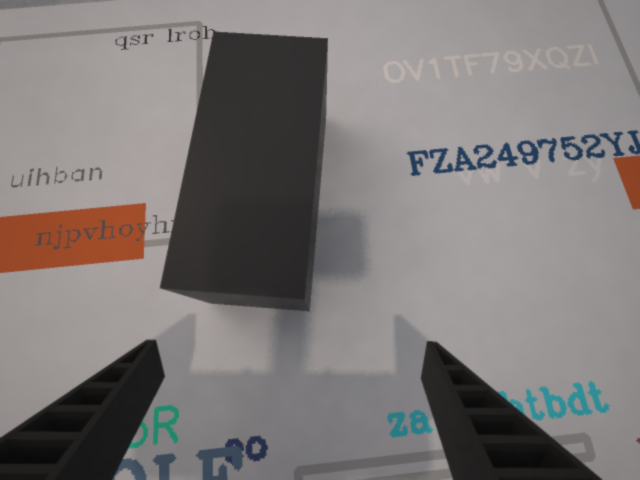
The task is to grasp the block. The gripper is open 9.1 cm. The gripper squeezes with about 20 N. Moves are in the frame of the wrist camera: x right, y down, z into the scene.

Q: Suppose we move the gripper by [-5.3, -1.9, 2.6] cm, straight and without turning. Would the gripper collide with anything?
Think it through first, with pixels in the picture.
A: Path of the gripper's tip: [292, 359] to [170, 292]
Height above the table: 4.3 cm to 2.3 cm
After 4.8 cm, a finger hits the block at [308, 288].
Answer: Yes

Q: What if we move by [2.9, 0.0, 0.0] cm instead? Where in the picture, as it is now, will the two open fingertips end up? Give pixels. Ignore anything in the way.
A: [243, 358] and [506, 360]
